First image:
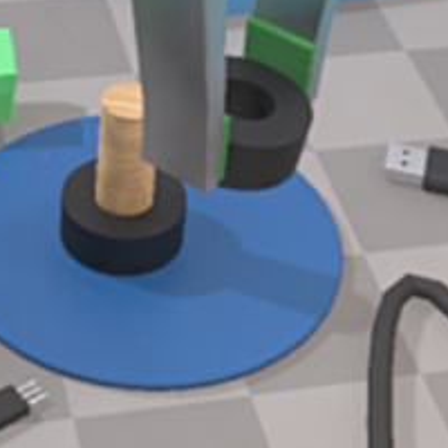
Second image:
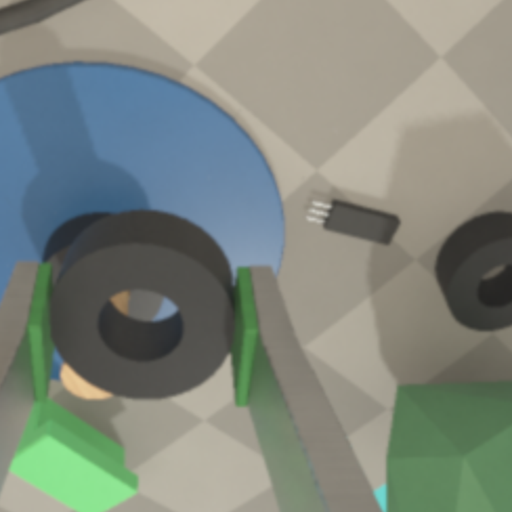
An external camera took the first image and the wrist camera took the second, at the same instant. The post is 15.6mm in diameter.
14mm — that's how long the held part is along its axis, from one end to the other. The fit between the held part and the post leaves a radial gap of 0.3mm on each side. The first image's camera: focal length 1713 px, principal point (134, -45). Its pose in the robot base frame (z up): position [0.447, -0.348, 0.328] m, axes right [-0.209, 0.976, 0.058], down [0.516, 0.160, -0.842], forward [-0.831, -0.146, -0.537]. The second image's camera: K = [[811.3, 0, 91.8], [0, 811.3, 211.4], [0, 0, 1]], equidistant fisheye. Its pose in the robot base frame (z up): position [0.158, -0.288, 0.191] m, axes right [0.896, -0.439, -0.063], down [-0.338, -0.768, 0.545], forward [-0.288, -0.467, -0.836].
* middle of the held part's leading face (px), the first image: (229, 144)
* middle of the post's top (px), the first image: (131, 100)
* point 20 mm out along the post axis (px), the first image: (135, 39)
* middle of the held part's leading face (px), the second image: (147, 287)
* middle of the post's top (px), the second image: (93, 377)
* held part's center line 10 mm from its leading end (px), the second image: (142, 314)
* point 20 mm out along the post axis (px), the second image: (87, 438)
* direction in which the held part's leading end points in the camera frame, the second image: [0.14, -0.44, 0.89]
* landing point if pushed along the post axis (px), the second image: (147, 248)
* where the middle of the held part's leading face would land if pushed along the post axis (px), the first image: (224, 186)
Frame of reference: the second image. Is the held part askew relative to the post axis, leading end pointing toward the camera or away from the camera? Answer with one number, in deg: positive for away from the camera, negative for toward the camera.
7
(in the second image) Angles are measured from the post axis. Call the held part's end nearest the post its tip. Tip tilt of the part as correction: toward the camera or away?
As correction, the tip should be tilted 7° toward the camera.
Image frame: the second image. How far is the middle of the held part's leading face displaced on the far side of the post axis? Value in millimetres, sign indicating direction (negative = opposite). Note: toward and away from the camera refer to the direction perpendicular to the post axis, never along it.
-39
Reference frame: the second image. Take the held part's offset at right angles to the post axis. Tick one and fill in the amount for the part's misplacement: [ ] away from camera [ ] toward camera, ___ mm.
Toward camera, 39 mm
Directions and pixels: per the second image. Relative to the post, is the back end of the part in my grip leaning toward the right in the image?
No
